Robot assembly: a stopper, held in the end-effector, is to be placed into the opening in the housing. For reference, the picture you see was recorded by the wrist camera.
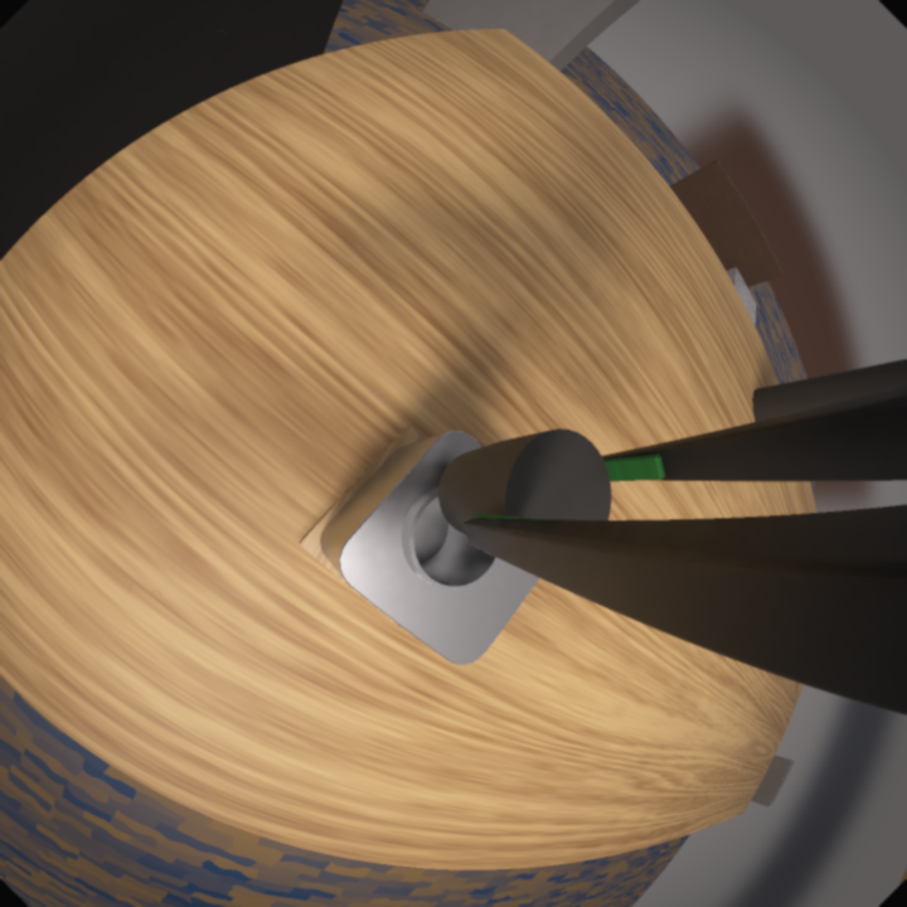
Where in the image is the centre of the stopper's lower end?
(477, 493)
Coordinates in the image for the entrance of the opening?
(459, 539)
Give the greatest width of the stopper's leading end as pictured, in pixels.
85 px
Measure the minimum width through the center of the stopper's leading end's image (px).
74 px
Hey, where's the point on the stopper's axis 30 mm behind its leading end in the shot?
(541, 498)
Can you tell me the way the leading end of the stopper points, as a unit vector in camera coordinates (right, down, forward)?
[-0.43, 0.04, 0.90]
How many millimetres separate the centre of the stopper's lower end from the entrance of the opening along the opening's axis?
4.9 mm
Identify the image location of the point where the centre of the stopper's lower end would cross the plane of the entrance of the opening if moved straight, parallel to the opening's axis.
(469, 493)
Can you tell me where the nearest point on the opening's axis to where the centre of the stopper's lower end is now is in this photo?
(467, 541)
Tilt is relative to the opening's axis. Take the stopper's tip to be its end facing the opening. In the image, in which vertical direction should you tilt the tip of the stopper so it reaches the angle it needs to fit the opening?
Down
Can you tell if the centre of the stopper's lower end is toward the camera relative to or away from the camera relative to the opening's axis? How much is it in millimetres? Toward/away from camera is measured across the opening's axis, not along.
Away, 1.2 mm
